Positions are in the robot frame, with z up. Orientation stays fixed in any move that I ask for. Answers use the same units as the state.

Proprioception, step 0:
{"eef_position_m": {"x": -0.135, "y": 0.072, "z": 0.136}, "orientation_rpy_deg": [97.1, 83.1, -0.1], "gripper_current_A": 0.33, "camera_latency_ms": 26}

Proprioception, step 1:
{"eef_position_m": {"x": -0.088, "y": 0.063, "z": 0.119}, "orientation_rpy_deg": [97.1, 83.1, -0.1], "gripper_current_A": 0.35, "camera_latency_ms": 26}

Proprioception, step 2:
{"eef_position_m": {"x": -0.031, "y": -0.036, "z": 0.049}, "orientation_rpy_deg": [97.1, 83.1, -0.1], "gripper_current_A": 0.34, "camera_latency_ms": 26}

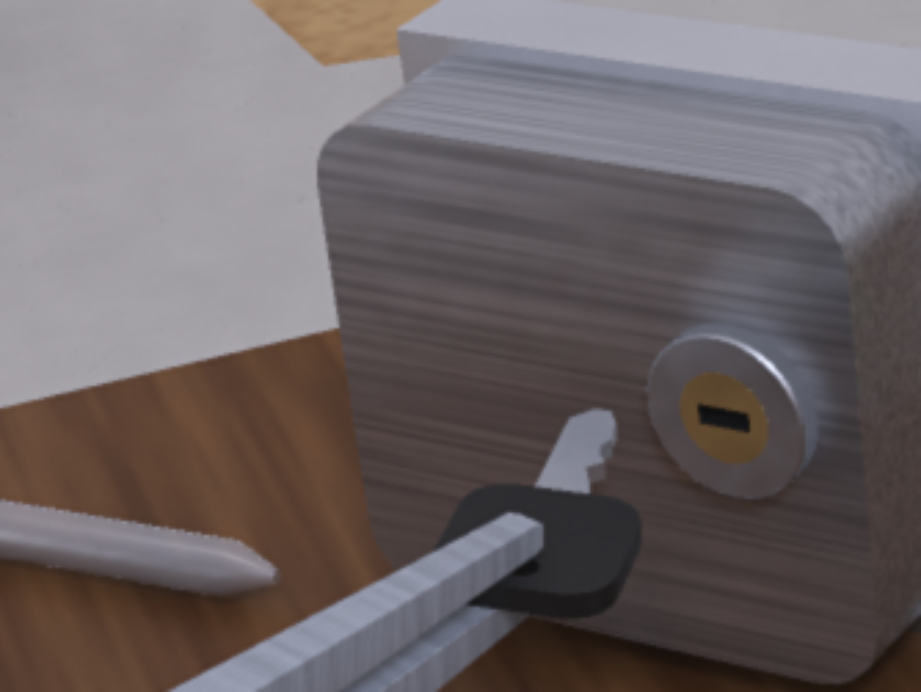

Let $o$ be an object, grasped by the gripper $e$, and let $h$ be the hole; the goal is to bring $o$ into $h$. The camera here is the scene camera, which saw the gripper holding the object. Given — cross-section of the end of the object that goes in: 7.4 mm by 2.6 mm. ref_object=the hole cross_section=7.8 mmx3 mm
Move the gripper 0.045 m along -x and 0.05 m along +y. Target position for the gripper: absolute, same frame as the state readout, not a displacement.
{"x": -0.076, "y": 0.014, "z": 0.049}

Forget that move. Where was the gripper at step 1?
{"x": -0.088, "y": 0.063, "z": 0.119}
